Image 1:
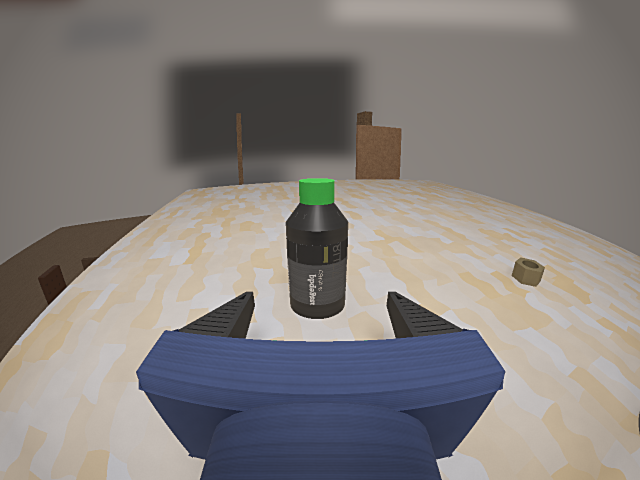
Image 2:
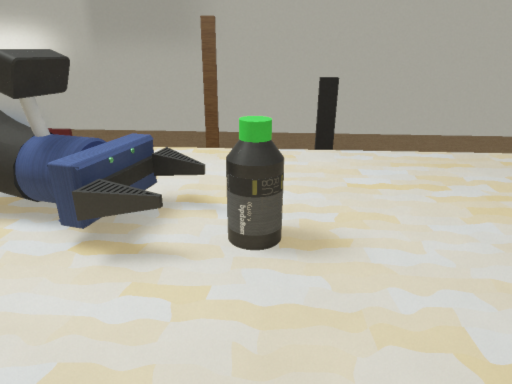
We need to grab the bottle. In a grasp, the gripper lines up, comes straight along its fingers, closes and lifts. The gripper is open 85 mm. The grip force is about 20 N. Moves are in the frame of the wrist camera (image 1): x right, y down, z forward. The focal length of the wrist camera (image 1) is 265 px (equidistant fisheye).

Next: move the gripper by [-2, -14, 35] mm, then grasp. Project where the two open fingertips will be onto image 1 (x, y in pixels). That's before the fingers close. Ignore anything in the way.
[262, 270] and [373, 270]

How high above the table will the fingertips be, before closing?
49 mm

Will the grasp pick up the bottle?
No.
